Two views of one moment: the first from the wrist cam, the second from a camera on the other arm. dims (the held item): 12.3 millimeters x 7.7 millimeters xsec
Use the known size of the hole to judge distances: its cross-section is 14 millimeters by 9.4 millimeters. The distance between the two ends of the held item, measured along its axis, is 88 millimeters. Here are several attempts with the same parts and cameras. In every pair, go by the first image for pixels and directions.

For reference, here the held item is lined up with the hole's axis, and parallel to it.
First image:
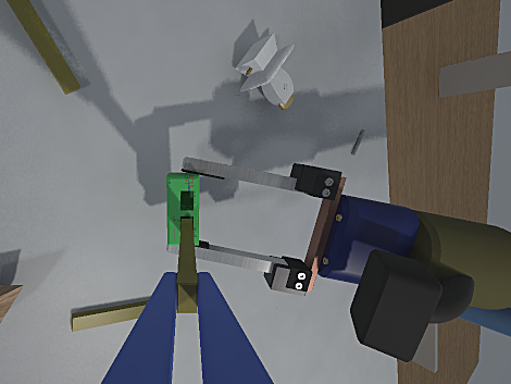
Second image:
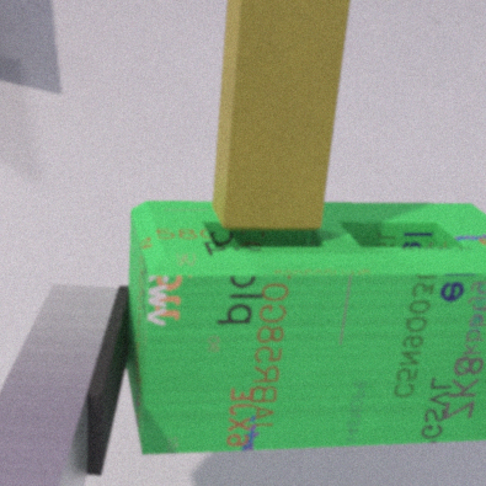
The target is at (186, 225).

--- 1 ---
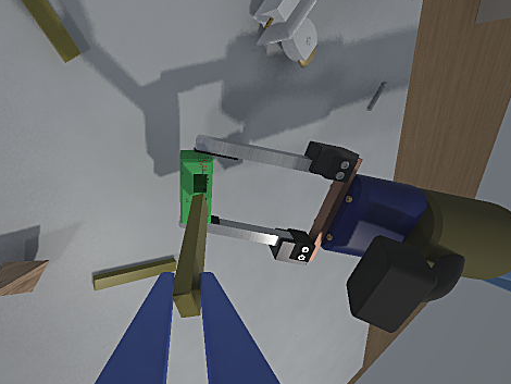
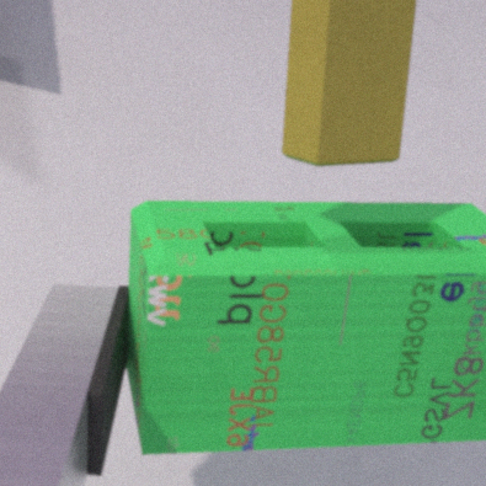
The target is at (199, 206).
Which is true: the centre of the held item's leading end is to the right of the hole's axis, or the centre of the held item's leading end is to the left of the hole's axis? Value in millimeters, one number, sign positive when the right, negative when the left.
1
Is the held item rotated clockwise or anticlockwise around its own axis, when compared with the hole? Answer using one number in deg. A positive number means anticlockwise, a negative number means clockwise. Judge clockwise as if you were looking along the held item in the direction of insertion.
18
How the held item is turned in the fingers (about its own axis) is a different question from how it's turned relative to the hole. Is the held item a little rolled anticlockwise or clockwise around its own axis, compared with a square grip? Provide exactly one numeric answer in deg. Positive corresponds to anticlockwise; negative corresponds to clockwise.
18
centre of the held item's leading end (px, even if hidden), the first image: (200, 201)
